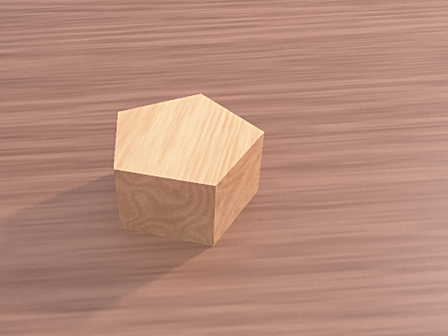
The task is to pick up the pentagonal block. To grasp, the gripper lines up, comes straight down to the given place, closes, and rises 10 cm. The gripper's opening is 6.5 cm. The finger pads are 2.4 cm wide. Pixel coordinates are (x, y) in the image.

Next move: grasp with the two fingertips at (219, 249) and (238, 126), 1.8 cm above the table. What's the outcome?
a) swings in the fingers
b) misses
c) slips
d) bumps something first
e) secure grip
d
